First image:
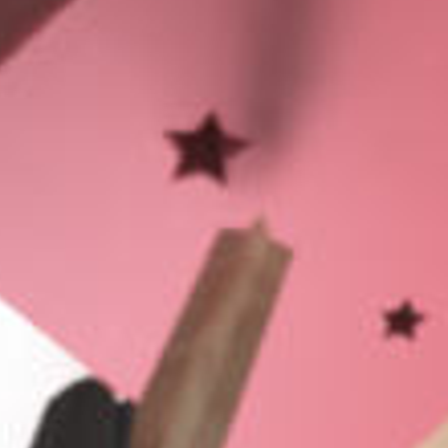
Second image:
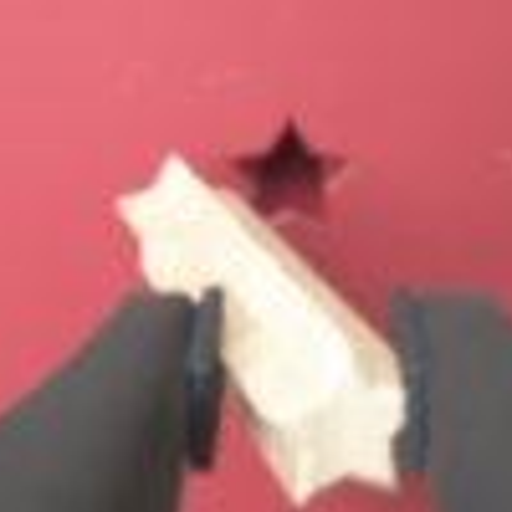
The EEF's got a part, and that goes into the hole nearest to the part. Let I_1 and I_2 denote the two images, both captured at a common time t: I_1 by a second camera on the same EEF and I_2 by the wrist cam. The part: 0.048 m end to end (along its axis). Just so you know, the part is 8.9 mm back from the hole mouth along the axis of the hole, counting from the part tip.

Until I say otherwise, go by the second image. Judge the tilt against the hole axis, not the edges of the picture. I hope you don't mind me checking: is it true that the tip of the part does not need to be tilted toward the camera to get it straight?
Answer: No

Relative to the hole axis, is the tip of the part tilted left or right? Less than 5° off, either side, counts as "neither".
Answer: left

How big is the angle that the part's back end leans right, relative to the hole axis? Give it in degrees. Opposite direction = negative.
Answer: 14

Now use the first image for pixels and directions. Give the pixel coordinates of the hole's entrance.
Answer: (206, 150)

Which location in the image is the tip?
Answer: (256, 247)

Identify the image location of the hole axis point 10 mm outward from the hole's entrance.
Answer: (209, 201)

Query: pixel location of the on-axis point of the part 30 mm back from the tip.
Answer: (180, 432)

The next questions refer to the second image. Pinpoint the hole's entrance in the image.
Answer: (291, 181)

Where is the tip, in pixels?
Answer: (174, 213)

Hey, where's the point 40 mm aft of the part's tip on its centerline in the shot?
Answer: (309, 381)

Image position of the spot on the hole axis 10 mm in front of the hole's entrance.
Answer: (289, 232)

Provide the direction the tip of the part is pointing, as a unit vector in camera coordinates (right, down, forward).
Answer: [-0.26, -0.29, 0.92]

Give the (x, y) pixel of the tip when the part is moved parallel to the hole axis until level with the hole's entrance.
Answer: (182, 169)

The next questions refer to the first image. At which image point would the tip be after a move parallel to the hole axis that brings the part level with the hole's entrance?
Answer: (251, 200)

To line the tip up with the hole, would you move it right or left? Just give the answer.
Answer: left

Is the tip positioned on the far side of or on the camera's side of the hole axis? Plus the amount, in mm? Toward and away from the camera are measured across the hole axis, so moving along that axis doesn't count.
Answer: far side, 8 mm

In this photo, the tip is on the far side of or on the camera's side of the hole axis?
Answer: far side
